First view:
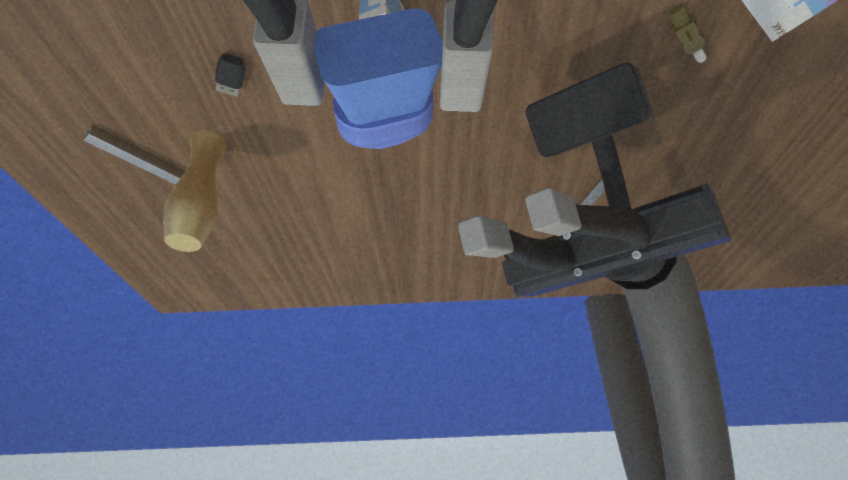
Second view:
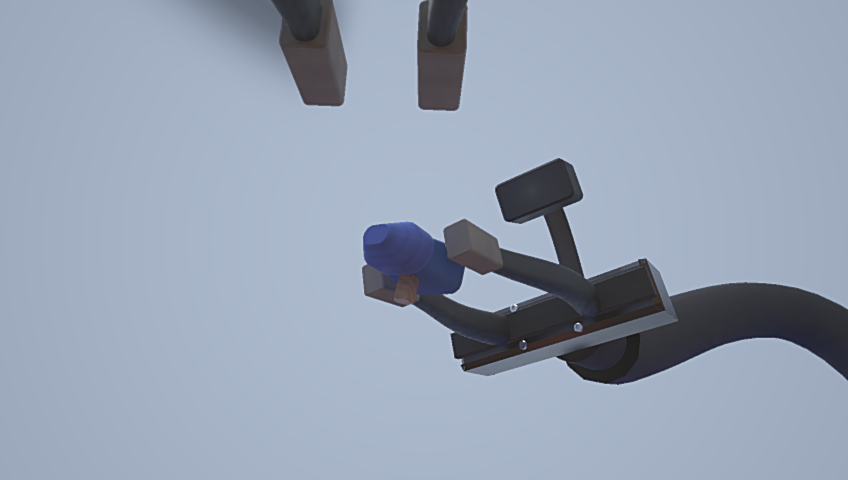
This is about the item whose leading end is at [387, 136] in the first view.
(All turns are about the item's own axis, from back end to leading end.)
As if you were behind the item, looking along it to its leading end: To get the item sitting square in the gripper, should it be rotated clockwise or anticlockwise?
clockwise

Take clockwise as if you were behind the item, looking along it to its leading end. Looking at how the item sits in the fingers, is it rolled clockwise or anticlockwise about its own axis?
anticlockwise
